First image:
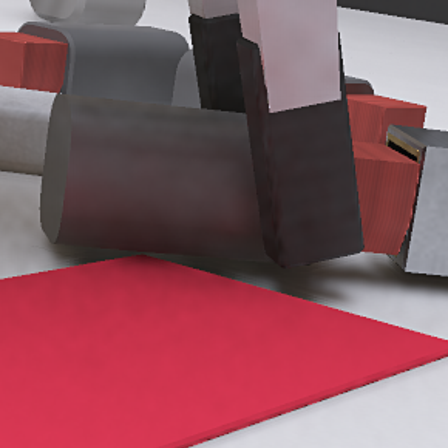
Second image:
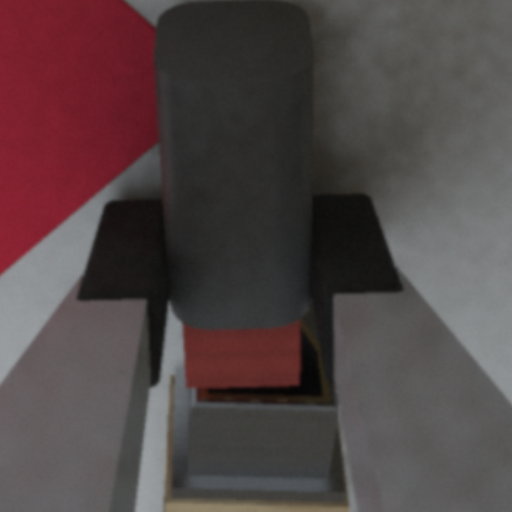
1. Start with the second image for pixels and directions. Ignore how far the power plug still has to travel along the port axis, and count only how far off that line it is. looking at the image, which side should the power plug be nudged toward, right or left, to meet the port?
right

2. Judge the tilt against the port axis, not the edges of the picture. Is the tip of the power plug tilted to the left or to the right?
The tip is tilted to the right.
